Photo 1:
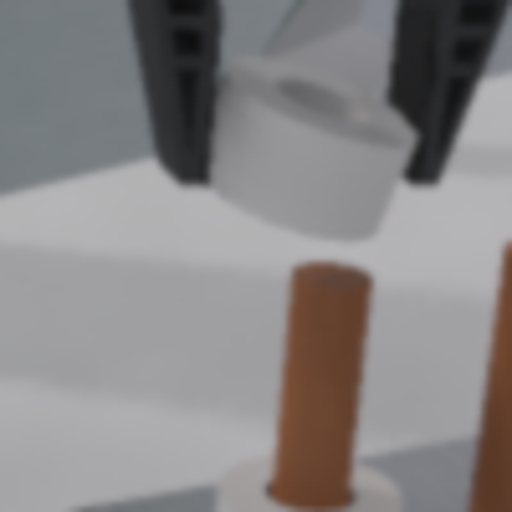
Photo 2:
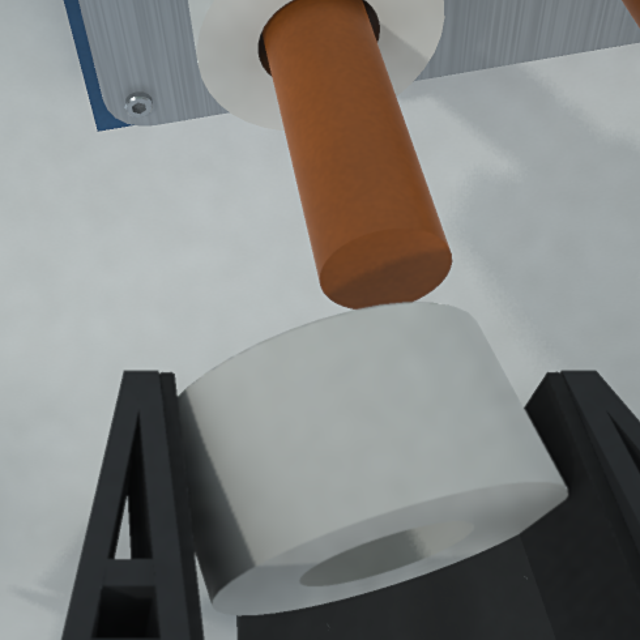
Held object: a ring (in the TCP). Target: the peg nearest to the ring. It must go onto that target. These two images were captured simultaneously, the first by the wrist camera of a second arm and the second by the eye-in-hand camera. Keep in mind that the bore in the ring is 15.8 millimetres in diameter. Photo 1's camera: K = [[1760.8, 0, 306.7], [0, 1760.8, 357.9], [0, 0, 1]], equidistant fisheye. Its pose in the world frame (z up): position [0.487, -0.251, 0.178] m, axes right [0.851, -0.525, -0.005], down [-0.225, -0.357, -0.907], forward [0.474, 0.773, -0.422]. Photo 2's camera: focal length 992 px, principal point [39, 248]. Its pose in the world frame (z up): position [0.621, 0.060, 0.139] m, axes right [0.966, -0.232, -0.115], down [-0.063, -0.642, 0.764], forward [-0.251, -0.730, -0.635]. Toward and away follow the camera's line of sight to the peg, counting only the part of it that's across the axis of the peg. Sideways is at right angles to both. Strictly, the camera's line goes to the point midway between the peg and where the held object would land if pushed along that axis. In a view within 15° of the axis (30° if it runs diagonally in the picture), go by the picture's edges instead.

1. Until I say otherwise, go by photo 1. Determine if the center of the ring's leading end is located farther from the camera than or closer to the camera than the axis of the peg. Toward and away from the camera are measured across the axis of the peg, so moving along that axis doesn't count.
closer
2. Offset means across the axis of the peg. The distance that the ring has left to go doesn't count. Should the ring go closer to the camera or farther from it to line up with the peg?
Farther
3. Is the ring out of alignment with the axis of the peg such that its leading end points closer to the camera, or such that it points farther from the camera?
farther
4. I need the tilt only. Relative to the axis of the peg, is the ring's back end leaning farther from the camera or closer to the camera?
closer
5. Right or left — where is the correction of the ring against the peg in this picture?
Right
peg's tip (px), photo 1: [332, 274]
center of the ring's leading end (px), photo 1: [285, 193]
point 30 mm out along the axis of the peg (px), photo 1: [350, 96]
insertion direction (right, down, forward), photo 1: [-0.09, 0.93, 0.37]
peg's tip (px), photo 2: [385, 271]
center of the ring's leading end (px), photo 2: [315, 388]
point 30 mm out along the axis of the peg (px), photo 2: [462, 540]
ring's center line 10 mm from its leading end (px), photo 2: [356, 485]
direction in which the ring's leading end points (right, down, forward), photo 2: [-0.23, -0.82, 0.53]
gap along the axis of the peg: 14.1 mm
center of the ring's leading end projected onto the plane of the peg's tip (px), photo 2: [291, 275]
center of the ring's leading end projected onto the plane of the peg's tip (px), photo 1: [277, 277]
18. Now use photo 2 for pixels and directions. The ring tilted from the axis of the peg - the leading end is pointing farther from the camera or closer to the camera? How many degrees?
12.7° closer
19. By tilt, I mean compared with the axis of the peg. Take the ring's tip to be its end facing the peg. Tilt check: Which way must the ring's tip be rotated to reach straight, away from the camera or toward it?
The tip must be rotated 12.7° away from the camera.
